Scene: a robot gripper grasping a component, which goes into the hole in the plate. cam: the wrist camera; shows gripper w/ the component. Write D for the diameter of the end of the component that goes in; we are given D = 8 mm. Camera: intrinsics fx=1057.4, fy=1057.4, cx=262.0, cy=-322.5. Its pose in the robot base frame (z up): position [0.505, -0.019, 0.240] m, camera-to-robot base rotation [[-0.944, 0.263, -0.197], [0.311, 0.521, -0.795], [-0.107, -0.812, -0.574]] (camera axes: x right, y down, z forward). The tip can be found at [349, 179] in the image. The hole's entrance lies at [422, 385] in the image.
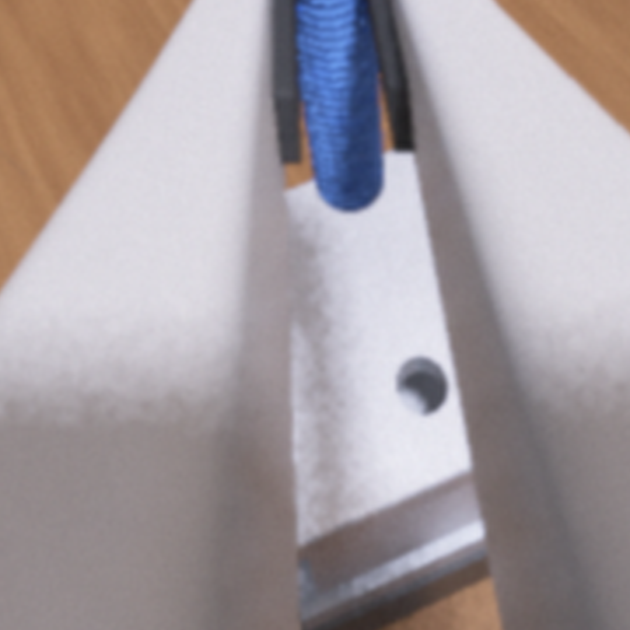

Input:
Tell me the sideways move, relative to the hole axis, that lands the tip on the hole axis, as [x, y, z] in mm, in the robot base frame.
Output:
[-10.1, -7.0, 0.0]

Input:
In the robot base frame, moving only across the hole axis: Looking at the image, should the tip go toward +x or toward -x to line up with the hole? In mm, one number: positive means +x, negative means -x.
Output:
-10

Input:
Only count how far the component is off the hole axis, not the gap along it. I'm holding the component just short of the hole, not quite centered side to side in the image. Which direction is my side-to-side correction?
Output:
Rightward.

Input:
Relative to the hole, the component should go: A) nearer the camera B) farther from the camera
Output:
B

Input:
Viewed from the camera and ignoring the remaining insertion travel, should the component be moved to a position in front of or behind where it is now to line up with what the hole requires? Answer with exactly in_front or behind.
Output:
behind

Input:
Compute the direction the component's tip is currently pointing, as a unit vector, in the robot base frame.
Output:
[0.00, 0.00, -1.00]
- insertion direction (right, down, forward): [0.11, 0.81, 0.57]
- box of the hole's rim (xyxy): [395, 355, 449, 415]
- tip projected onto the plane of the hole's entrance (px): [380, 460]
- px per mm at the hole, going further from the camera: 7.2
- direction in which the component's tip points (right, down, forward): [0.11, 0.81, 0.57]

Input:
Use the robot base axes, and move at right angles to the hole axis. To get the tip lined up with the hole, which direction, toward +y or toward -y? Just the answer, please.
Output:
-y

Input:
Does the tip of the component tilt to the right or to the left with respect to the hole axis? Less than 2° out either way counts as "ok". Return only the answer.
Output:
ok

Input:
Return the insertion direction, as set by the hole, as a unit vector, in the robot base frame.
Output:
[0.00, 0.00, -1.00]
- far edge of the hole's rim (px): [419, 355]
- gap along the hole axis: 78 mm
